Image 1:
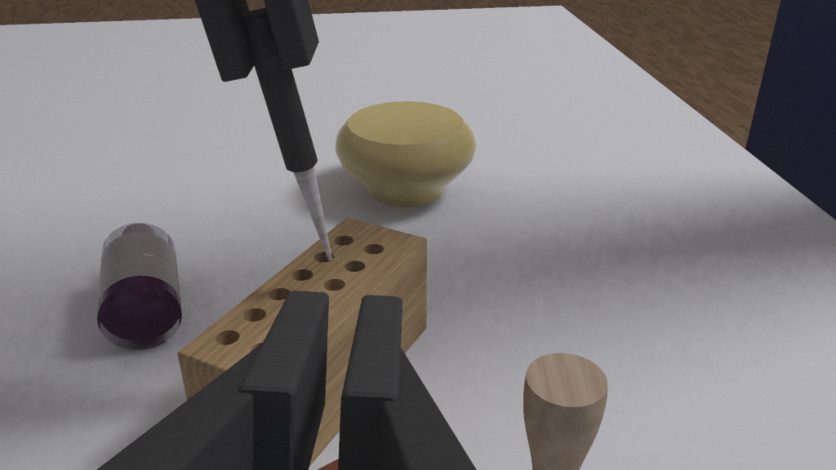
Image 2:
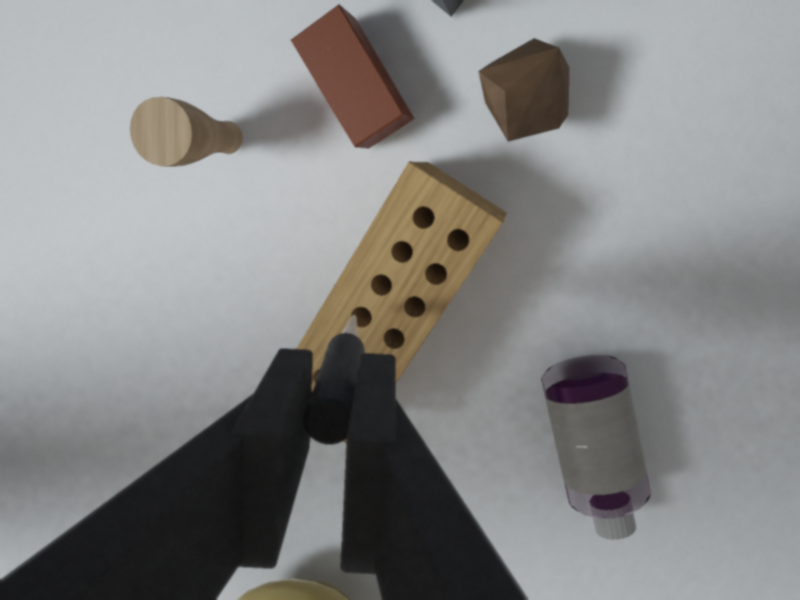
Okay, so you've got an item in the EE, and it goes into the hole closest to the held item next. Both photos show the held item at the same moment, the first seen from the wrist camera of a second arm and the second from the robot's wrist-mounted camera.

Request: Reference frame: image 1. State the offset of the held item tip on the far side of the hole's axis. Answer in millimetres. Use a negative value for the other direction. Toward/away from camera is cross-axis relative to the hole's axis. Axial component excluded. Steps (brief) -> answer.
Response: Image 1: leading end at (330, 259), hole at (334, 284)
Image 2: leading end at (354, 317), hole at (361, 317)
Let g be the gap along the axis, d the offset away from image 1's camera, and s the offset to the right in image 1
s ≈ -0.8 mm
In image 1 it looks 8.5 mm out along the axis: 0.83 g + 0.56 d = 8.5
In image 2 it looks -1.6 mm across the axis (down is positive): 0.76 d - 0.65 s = -1.6
Solving: g = 12.1 mm, d = -2.8 mm
Answer: -2.8
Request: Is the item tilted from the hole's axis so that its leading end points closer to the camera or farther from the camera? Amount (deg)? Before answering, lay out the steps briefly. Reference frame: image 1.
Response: If it were straight, the item would be seen about 58° from end-on
It's seen about 61° from end-on
Its rear end leans 61 - 58 = 3° farther from the camera, so its leading end points closer to the camera
Answer: closer, 3°
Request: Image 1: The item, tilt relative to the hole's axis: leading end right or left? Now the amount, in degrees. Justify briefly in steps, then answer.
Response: Leading end at (330, 259)
50 mm back along its center line: (288, 118)
If it were straight, that would be at (320, 116)
The difference has a component of 32.0 px left
At about 3.4 px/mm, that's 32.0 / 3.4 = 9.4 mm
Its rear end leans asin(9.4 / 50) = 11° that way, so its leading end points right
Answer: right, 11°
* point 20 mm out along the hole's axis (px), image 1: (331, 234)
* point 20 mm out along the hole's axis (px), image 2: (345, 331)
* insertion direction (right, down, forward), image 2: [0.18, -0.20, 0.96]
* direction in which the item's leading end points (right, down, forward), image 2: [-0.01, -0.23, 0.97]
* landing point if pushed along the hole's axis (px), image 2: (363, 308)
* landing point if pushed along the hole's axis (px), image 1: (332, 289)
